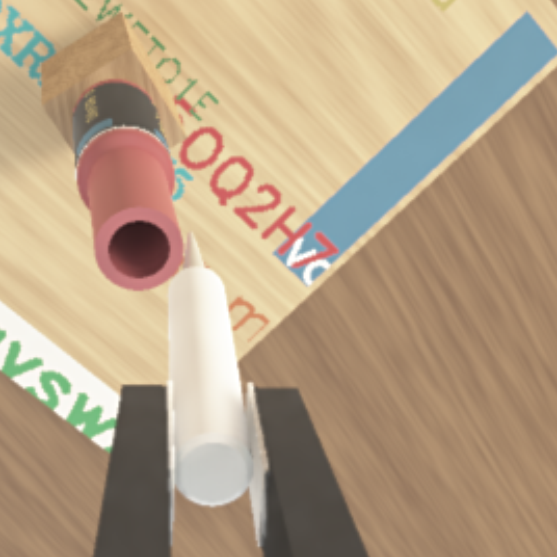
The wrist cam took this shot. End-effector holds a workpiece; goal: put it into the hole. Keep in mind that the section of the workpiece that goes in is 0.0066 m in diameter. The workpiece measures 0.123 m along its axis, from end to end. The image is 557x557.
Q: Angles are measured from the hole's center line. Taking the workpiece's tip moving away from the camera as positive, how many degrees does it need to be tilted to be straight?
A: -7°
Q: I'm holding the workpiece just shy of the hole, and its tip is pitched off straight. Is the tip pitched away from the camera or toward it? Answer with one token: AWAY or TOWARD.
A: AWAY
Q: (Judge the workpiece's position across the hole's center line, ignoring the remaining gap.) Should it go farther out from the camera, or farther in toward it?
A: Farther out from the camera, 1.7 mm.
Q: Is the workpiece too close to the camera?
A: Yes.
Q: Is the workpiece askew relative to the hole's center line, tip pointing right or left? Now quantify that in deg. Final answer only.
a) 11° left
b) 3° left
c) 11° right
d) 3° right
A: d
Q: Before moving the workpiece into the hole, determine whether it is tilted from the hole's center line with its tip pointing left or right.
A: right
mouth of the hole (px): (139, 249)
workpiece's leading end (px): (190, 234)
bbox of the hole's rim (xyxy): [108, 220, 169, 278]
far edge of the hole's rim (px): (146, 277)
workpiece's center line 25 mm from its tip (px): (193, 265)
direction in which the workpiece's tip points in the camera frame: [-0.05, -0.40, 0.91]
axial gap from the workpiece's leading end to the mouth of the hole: 2.3 mm
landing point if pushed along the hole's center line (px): (189, 230)
